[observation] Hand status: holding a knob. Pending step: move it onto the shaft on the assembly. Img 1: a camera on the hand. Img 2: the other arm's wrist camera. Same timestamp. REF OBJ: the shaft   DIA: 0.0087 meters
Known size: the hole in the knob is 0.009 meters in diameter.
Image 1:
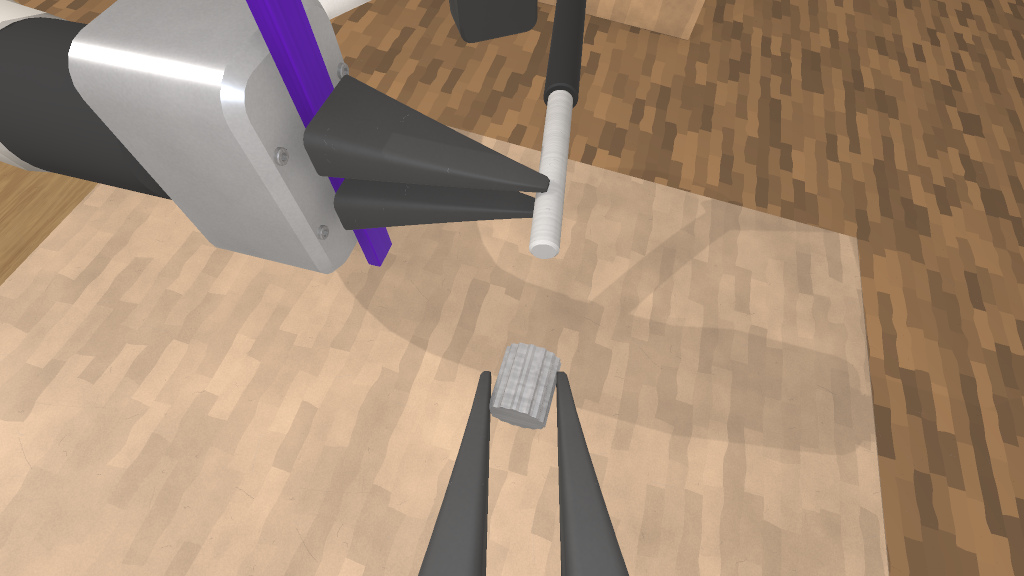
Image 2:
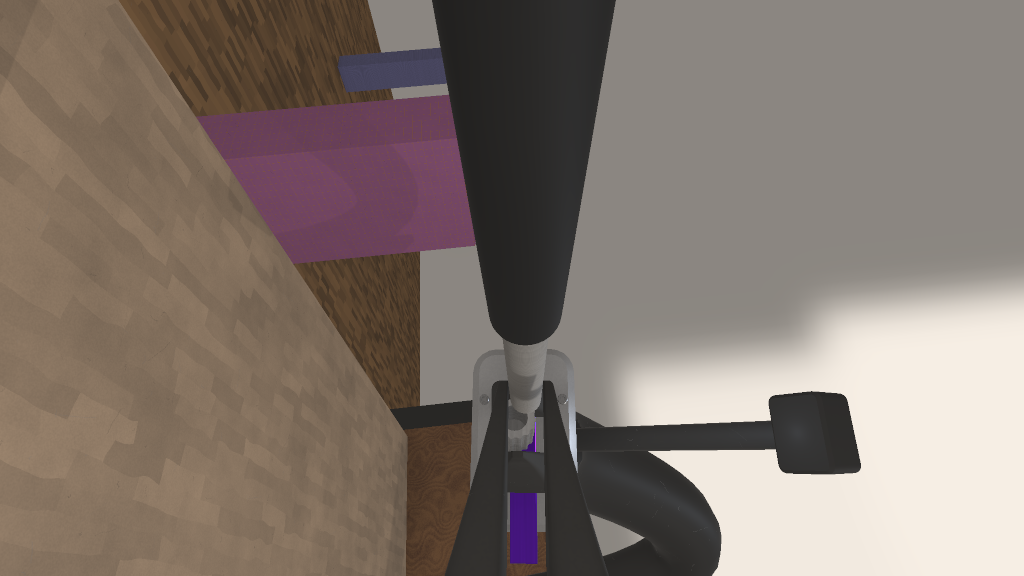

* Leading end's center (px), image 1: (533, 356)
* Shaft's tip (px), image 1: (543, 251)
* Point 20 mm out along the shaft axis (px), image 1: (537, 314)
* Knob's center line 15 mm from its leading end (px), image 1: (517, 411)
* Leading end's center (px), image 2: (514, 417)
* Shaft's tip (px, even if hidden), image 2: (525, 398)
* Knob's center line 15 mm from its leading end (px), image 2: (514, 431)
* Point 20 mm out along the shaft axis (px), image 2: (525, 412)
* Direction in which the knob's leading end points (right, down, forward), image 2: [0.02, -0.56, -0.83]
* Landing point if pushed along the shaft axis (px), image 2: (512, 397)
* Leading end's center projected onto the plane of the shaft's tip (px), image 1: (544, 259)
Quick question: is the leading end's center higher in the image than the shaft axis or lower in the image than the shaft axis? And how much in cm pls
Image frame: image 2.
Higher, 0.02 cm
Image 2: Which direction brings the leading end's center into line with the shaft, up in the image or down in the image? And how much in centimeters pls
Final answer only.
Down, 0.02 cm
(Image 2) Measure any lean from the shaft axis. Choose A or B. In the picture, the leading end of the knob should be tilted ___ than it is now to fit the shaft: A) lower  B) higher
A
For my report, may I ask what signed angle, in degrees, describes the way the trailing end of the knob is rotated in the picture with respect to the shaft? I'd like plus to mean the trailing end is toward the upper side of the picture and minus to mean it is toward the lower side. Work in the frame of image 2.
-9°
